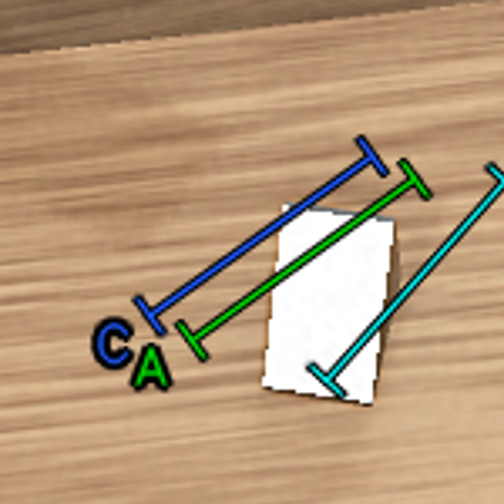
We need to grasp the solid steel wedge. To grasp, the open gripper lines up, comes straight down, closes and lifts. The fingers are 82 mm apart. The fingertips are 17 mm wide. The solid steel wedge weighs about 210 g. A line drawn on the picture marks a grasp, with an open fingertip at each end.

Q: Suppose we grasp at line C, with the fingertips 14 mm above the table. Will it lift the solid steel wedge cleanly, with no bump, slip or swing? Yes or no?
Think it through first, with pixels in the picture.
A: Open fingertips: (149, 315) and (372, 156)
Way in: clear.
The fingers overlap it by 20 mm from their tips.
They only catch its edge, so the first finger pushes it aside.
Answer: No
